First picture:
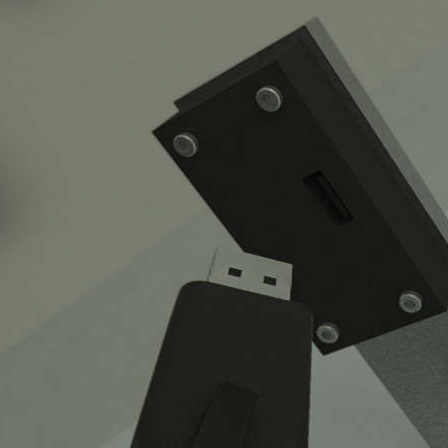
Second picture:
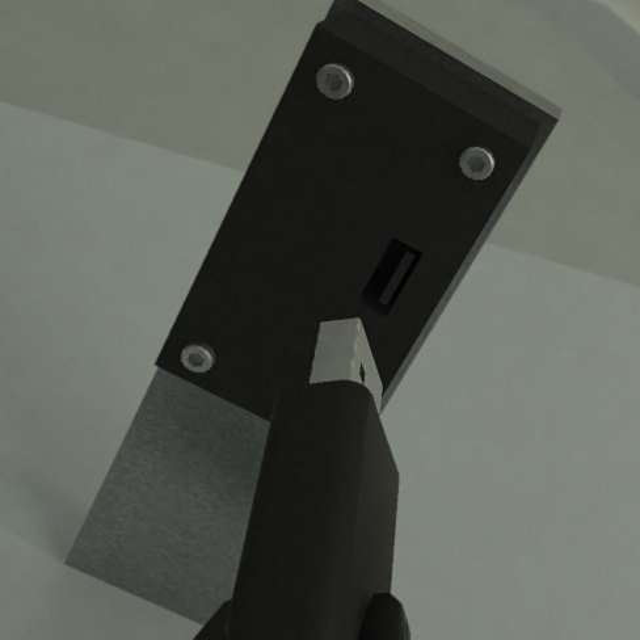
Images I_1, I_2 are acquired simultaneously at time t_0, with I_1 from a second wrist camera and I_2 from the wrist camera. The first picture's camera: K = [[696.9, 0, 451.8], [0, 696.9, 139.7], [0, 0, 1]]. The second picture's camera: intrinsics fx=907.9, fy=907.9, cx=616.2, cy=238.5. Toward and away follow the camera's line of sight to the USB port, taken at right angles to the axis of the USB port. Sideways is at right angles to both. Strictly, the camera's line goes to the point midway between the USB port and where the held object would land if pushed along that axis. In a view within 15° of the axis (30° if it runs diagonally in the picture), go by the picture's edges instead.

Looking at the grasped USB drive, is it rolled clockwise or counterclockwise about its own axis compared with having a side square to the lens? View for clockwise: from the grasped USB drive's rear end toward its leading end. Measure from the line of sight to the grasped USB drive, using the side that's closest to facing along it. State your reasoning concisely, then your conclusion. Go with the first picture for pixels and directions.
Across its leading end, its midline runs from (213,256) to (289,274)
Square to the camera, that would run from (212,261) to (290,270)
So it's rolled about 9° clockwise
Answer: clockwise
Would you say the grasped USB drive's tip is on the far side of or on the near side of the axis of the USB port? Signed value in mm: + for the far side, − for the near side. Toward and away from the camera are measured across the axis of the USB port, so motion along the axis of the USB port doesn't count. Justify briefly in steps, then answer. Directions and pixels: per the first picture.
The first picture: leading end at (251,265), USB port at (327,199)
The second picture: leading end at (352,354), USB port at (389,278)
Let g be the gap along the axis, d the offset away from the first picture's camera, and s the offset to the right in the first picture
s ≈ -4.3 mm
In the first picture it looks 15.0 mm out along the axis: 0.6 g + 0.8 d + 0.02 s = 15.0
In the second picture it looks 0.9 mm across the axis (right is positive): -0.9 d + 0.44 s = 0.9
Solving: g = 29.3 mm, d = -3.1 mm
Answer: -3.1
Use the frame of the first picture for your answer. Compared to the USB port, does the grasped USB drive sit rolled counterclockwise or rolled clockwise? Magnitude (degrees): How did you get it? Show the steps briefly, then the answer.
Across its leading end, its midline runs from (213,256) to (289,274)
Matched to the USB port, that would run from (227,240) to (275,289)
So it's rolled about 35° counterclockwise
Answer: 35 degrees counterclockwise
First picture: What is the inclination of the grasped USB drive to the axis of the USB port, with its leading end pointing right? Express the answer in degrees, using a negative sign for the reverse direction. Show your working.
Leading end at (251,265)
20 mm back along its center line: (236,356)
If it were straight, that would be at (186,354)
The difference has a component of 42.0 px right
At about 7.61 px/mm, that's 42.0 / 7.61 = 5.5 mm
Its rear end leans asin(5.5 / 20) = 16° that way, so its leading end points left
Answer: -16
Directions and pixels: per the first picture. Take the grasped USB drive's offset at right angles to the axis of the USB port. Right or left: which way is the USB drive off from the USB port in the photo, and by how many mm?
Left, 4.3 mm
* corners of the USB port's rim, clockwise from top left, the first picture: (300,179), (320,169), (355,219), (335,228)
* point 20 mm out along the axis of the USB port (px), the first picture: (289,257)
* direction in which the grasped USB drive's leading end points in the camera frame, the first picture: [-0.15, -0.44, 0.89]
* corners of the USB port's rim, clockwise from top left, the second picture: (393,236), (423,253), (386,317), (356,301)
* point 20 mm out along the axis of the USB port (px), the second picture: (350,343)
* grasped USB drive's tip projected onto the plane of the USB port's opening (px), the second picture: (411,254)
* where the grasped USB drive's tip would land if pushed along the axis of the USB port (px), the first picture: (317,176)
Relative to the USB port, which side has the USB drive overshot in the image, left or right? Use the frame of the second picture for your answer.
Right
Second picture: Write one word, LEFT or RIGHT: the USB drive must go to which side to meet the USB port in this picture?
LEFT
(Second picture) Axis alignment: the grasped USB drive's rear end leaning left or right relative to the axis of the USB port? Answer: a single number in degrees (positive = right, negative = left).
16
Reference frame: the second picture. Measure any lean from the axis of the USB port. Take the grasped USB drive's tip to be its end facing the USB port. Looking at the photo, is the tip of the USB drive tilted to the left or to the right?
To the left.
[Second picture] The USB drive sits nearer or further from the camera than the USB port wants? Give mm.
Nearer, 5.2 mm.
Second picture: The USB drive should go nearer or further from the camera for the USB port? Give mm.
Further, 5.2 mm.
